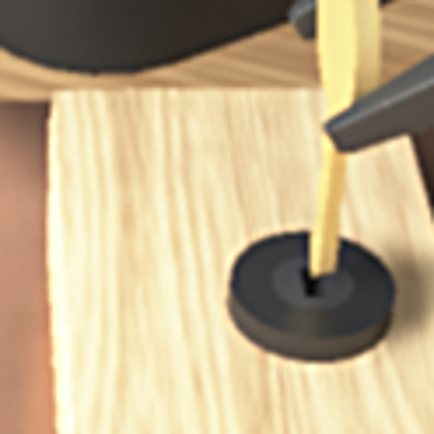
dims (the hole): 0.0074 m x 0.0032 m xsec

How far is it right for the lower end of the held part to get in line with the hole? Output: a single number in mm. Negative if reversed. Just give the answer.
-1.1

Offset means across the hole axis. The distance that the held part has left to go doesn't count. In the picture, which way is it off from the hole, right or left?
right

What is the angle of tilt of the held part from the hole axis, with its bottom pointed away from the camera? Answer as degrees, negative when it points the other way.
4

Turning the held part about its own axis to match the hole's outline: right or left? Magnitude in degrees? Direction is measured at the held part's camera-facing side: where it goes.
Can't tell exactly from this view: somewhere between 18° left and 13° right. I'd look again from closer, or from another side.
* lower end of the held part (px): [320, 271]
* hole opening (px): [312, 282]
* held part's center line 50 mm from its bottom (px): [349, 13]
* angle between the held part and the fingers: 58°
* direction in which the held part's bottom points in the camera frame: [0.00, 0.76, 0.65]
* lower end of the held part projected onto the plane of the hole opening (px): [319, 282]
